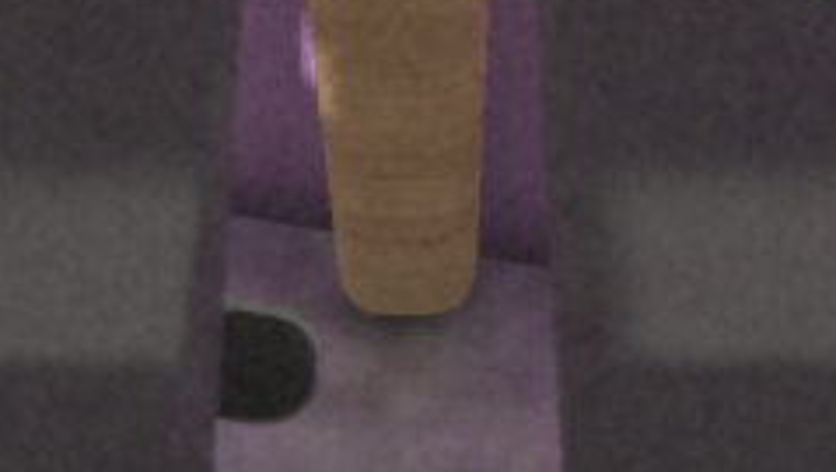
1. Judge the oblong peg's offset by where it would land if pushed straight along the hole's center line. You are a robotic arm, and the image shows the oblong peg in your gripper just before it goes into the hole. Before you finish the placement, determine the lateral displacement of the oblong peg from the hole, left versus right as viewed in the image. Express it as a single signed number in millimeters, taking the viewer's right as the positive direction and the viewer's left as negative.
+16 mm

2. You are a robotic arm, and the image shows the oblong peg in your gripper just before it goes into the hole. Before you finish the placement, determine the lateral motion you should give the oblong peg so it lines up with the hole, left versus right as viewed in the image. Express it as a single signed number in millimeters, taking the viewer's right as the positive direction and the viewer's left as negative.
-16 mm

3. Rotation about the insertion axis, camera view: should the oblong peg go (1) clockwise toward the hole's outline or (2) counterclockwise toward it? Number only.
1

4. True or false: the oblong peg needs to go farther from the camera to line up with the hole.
False

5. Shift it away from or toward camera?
Toward

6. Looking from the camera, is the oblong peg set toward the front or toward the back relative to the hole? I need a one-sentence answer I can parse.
It is set toward the back.

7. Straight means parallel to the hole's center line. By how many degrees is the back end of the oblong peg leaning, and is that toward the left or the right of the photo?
3.0°, toward the left.

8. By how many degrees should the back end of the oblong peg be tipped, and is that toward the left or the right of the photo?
3.0°, toward the right.

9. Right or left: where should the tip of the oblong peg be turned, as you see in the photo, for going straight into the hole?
left
